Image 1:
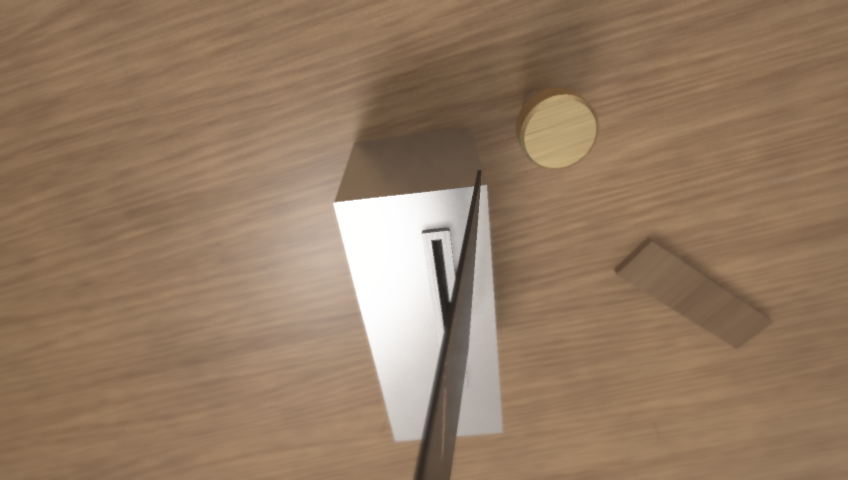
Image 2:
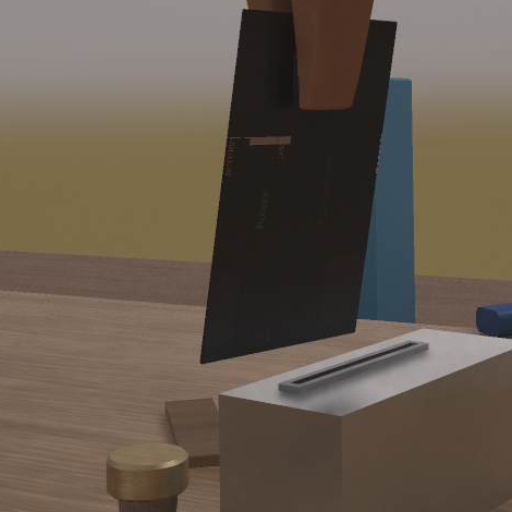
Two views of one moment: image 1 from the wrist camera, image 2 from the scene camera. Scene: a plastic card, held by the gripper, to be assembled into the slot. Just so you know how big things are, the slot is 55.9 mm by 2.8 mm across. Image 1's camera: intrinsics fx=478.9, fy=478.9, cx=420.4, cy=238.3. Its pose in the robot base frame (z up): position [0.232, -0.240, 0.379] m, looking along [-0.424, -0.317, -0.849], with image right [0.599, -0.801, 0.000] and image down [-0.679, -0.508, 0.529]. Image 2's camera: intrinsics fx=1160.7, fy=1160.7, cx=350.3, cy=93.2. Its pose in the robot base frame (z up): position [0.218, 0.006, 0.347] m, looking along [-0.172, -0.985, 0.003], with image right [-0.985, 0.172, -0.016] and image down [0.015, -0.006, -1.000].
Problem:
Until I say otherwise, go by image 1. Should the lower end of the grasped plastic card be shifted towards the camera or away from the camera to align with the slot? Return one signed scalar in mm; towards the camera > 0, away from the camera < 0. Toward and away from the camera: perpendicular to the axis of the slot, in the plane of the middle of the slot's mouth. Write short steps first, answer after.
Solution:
Image 1: tip at (472, 270), slot at (447, 322)
Image 2: tip at (282, 347), slot at (358, 361)
Let g be the gap along the axis, d the offset away from image 1's camera, and s the offset to the right in image 1
s ≈ 8.1 mm
In image 1 it looks -12.2 mm out along the axis: 0.67 g + 0.74 d - 0.03 s = -12.2
In image 2 it looks 3.9 mm out along the axis: 0.98 g + 0.18 d + 0.13 s = 3.9
Solving: g = 7.0 mm, d = -22.5 mm
Final answer: -22.5

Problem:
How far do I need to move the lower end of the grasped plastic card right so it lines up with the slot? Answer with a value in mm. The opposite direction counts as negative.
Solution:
-8.1

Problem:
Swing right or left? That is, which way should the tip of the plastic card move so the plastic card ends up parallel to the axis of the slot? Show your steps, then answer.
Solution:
Tip at (472, 270)
50 mm back along its center line: (443, 453)
If it were straight, that would be at (501, 455)
The difference has a component of 58.3 px left
At about 6.3 px/mm, that's 58.3 / 6.3 = 9.3 mm
Its tail end leans asin(9.3 / 50) = 11° that way, so its tip points right
Final answer: left

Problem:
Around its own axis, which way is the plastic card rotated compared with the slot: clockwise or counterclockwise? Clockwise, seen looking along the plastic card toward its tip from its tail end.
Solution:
clockwise
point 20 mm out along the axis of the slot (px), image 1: (451, 376)
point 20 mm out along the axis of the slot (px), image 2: (357, 287)
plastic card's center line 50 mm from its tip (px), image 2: (306, 157)
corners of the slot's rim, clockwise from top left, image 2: (289, 382), (410, 342), (418, 343), (298, 384)
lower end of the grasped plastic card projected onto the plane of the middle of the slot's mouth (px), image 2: (282, 374)
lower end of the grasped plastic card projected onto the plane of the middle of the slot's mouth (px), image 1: (470, 254)

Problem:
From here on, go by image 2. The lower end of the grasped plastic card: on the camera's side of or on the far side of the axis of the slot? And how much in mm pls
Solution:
camera's side, 12.8 mm

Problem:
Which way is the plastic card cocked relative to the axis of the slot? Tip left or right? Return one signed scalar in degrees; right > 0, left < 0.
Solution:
-8

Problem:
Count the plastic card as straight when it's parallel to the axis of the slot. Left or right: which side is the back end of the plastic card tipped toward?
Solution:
Right
